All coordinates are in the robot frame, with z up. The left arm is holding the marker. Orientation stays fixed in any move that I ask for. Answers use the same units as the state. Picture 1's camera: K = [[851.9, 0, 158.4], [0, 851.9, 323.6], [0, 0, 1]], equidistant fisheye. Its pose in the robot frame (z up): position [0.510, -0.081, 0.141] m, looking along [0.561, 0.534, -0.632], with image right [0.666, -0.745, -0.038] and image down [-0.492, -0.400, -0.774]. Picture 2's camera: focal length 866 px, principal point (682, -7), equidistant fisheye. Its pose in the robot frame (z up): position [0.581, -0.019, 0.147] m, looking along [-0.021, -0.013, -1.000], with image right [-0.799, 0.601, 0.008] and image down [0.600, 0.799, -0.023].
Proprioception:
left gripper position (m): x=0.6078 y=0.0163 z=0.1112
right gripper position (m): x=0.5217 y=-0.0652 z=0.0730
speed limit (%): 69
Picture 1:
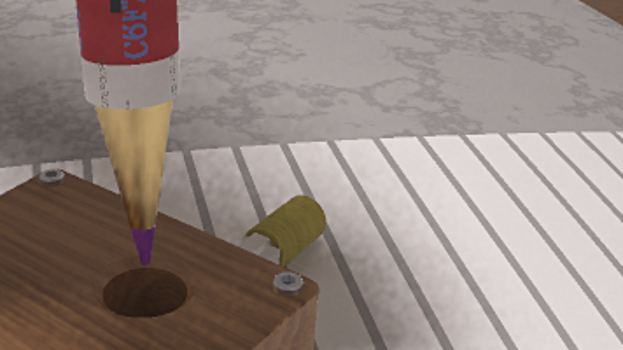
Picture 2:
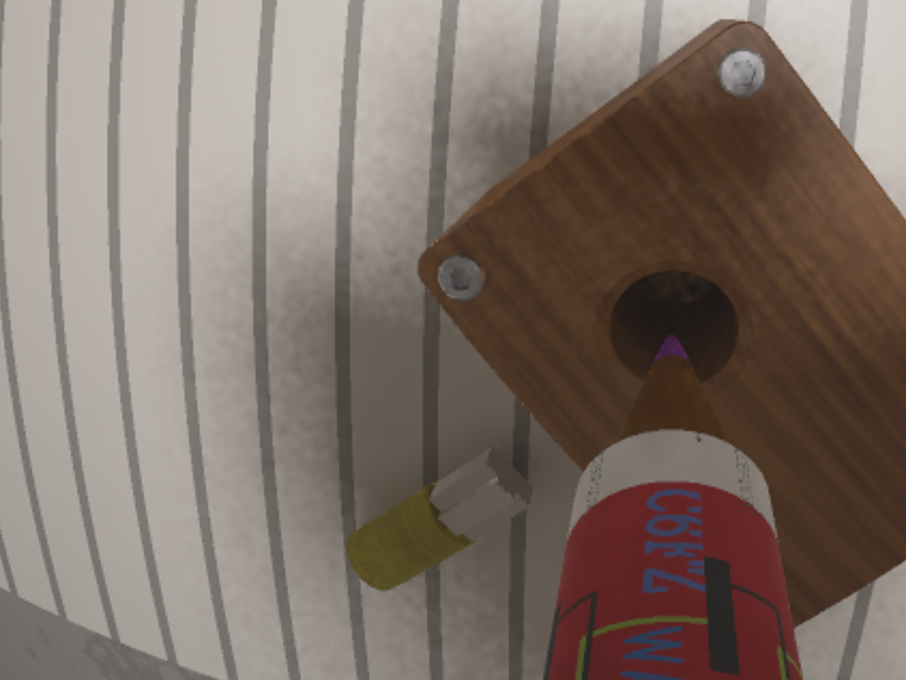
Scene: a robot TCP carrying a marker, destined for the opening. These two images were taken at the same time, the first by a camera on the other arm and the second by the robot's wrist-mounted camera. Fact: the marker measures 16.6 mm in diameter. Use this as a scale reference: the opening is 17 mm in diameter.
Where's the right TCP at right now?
x=0.5217 y=-0.0652 z=0.0730
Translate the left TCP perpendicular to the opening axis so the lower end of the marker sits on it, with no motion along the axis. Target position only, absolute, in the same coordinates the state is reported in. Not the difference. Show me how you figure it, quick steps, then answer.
Now at x=0.6078 y=0.0163 z=0.1112
Move by x=0.0009 y=0.0015 z=0.0000
x: 0.6078 + 0.0009 = 0.6087
y: 0.0163 + 0.0015 = 0.0178
z: 0.1112 + 0.0000 = 0.1112
So: x=0.6087 y=0.0178 z=0.1112
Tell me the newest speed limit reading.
69%
